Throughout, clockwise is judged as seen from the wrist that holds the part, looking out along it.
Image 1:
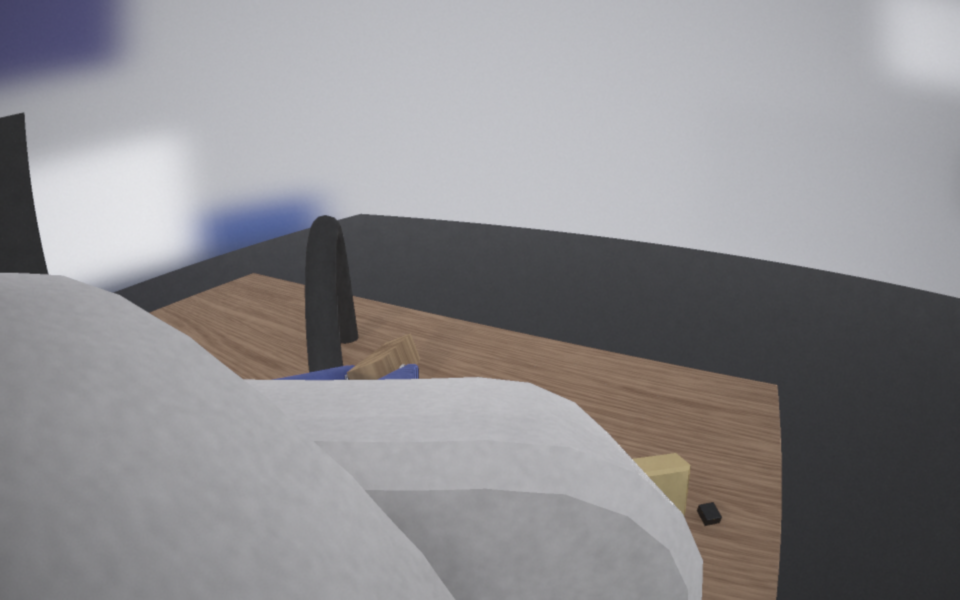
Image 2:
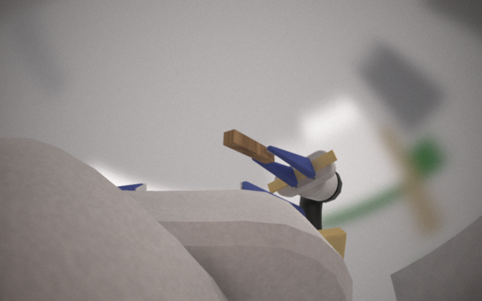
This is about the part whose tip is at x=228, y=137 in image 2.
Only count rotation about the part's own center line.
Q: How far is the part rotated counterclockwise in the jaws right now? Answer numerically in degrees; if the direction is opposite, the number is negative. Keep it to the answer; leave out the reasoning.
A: +19
